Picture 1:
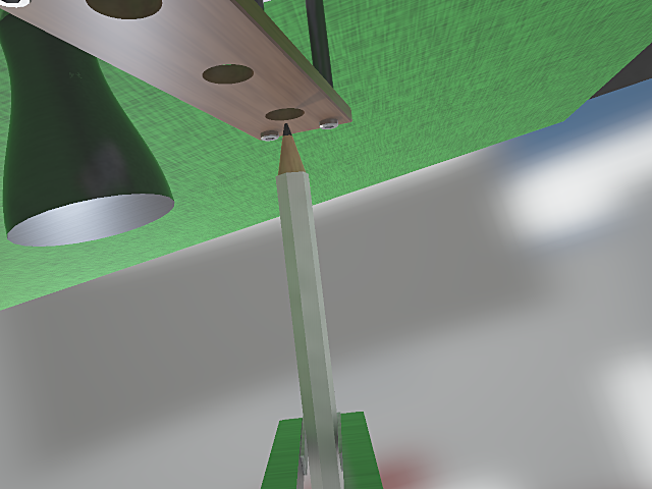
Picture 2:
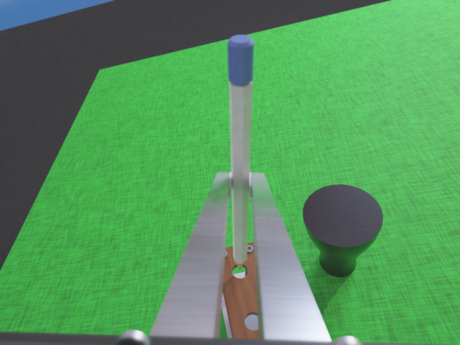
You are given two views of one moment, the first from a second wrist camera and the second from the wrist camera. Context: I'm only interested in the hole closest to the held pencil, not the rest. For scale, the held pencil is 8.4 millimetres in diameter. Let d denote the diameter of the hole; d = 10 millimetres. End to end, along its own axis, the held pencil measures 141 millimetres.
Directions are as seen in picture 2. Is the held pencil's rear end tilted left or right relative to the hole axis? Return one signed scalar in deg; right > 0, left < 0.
0

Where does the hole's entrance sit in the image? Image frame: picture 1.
(284, 114)

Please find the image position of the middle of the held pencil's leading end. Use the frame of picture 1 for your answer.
(286, 123)

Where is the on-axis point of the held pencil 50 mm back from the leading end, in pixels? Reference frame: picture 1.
(309, 322)

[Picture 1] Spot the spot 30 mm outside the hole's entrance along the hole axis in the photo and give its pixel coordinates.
(298, 232)

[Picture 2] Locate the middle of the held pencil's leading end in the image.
(239, 268)

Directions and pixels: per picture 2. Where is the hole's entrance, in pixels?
(239, 270)

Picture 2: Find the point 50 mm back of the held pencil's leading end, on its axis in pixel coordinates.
(240, 220)

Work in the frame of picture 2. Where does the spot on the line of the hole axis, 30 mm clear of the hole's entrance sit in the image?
(240, 244)

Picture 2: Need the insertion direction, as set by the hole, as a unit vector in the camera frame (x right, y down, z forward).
[0.02, 0.71, 0.70]

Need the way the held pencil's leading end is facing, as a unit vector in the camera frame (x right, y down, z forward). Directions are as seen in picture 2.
[0.03, 0.71, 0.70]

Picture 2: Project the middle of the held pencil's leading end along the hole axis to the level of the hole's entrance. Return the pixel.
(239, 270)

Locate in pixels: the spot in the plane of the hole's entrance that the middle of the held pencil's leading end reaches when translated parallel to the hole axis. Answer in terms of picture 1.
(284, 114)
